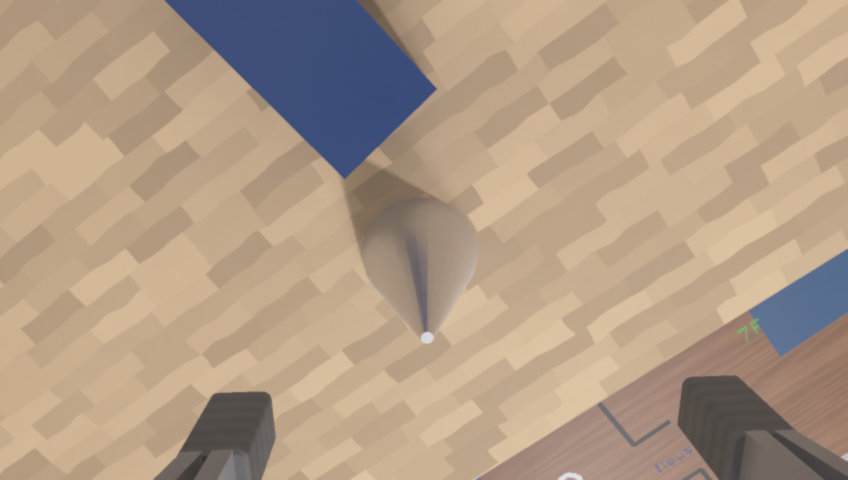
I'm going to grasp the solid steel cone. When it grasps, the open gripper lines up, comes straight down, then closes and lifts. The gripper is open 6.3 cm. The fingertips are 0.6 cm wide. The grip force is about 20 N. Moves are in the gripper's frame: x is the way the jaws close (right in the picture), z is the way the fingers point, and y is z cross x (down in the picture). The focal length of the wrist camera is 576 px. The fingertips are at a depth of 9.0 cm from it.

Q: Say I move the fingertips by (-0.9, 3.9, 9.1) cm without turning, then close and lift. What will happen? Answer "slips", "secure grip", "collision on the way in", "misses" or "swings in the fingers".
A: misses
